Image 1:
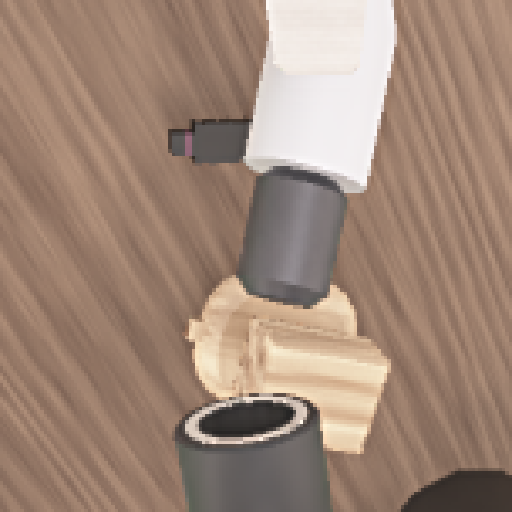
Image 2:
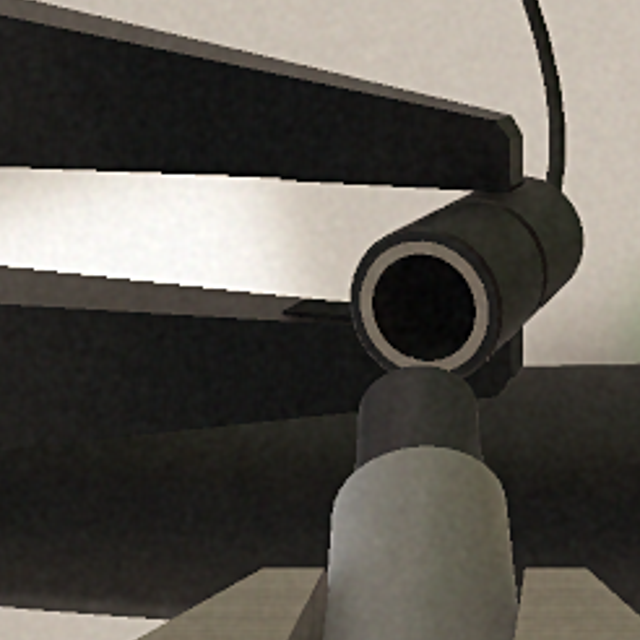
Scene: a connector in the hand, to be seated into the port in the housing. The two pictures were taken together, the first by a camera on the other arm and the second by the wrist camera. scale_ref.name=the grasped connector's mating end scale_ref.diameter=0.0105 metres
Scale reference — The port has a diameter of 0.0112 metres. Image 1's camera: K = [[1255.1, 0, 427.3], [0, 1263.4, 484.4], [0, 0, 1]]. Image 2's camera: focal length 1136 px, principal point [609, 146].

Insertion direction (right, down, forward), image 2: [0.22, -0.13, 0.97]
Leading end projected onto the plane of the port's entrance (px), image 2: [463, 360]
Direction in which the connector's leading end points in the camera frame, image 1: [-0.21, 0.98, 0.03]

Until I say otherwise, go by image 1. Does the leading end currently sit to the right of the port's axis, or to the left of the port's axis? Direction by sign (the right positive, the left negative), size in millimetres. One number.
6
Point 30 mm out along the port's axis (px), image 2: [273, 413]
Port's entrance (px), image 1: [246, 419]
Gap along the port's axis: 12 mm
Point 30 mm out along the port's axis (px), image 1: [202, 146]

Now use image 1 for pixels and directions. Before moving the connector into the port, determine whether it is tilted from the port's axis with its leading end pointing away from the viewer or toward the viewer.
Toward

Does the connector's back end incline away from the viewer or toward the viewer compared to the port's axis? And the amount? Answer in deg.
21° away
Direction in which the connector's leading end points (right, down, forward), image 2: [-0.16, -0.44, 0.88]

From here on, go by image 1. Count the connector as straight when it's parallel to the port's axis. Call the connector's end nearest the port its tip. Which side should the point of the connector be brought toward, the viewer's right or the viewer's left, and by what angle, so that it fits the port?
The viewer's right, 20°

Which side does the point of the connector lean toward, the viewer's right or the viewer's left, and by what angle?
The viewer's left, 20°
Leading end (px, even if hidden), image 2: [418, 401]
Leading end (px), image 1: [279, 300]
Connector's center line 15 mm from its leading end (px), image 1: [306, 166]
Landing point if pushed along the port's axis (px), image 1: [293, 400]
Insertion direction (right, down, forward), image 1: [0.09, 0.90, 0.43]
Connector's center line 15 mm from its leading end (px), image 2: [420, 523]
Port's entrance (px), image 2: [423, 307]

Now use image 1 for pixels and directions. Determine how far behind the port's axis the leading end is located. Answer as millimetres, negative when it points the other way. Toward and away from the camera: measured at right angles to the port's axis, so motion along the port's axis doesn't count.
4
